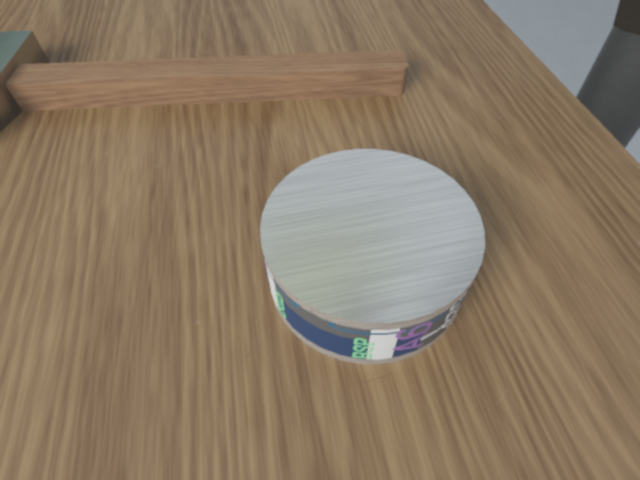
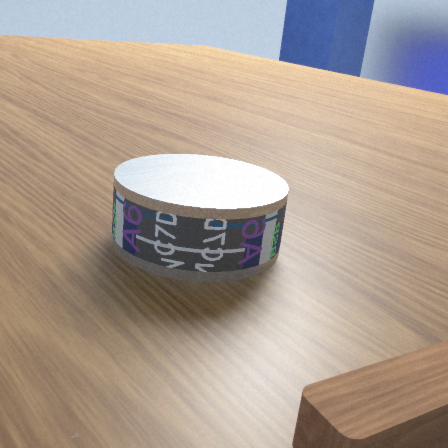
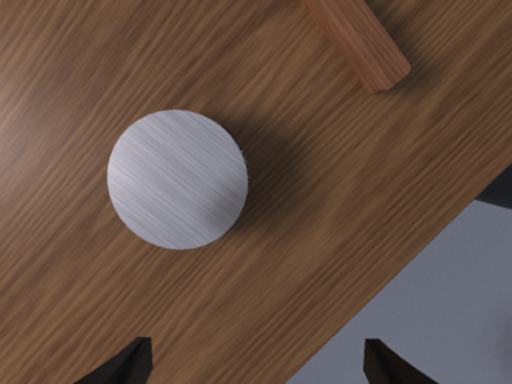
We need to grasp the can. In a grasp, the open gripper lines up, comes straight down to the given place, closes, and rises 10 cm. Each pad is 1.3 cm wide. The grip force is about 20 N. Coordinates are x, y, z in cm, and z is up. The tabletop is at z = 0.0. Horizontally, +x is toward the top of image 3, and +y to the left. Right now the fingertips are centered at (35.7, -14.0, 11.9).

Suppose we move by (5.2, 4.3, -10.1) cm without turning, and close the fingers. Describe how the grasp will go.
A finger hits the can on the way in.

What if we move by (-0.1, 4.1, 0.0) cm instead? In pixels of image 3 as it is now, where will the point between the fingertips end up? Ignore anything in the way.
(142, 355)

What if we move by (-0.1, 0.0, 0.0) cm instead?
(258, 356)

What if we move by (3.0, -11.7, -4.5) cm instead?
(499, 235)

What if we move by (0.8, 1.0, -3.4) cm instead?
(235, 287)

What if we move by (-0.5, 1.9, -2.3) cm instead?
(214, 326)
